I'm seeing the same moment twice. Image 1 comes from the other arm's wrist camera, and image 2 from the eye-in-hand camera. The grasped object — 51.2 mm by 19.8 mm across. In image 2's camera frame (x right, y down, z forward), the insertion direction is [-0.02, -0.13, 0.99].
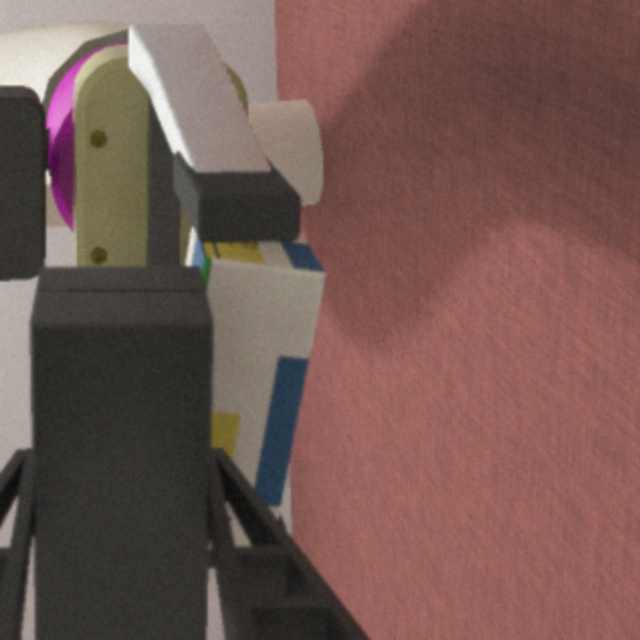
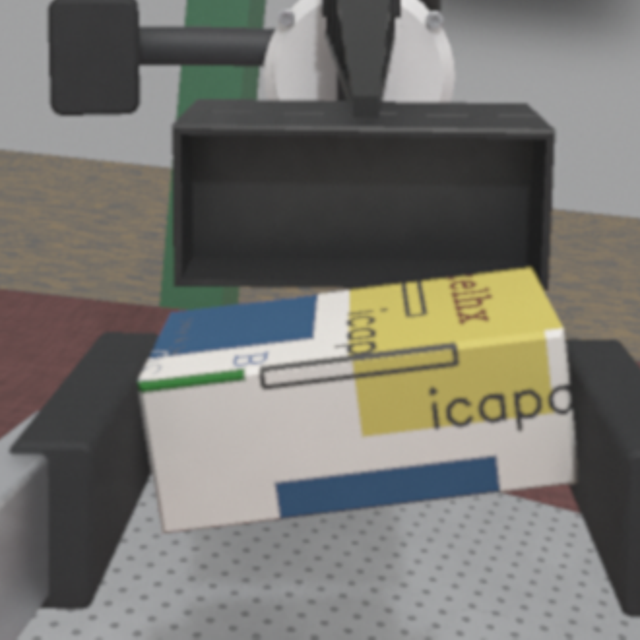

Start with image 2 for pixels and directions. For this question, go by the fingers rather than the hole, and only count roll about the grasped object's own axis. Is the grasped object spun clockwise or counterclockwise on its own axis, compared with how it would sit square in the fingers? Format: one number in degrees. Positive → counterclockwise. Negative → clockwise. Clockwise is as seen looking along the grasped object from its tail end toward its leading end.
7.9
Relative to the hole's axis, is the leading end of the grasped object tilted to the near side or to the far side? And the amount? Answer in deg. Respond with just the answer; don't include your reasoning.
0.0 degrees
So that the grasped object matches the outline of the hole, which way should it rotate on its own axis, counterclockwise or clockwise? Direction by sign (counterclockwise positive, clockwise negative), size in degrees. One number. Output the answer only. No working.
-7.9
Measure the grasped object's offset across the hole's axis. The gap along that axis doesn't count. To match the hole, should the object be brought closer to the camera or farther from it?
Closer
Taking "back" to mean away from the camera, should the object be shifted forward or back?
forward
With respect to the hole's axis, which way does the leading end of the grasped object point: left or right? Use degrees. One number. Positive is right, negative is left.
0.0
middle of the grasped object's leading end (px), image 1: [239, 413]
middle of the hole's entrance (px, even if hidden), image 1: [119, 432]
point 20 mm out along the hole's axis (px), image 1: [118, 378]
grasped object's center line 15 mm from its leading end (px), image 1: [229, 375]
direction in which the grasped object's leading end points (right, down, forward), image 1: [0.01, 0.22, -0.98]
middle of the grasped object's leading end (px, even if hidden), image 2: [359, 354]
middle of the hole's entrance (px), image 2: [363, 209]
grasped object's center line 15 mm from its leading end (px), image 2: [360, 404]
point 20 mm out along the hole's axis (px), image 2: [364, 253]
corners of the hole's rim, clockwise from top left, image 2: [180, 134], [547, 138], [541, 283], [181, 279]
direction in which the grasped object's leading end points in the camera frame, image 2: [-0.02, -0.13, 0.99]
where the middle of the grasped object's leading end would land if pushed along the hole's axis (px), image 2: [359, 338]
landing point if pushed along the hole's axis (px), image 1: [243, 430]
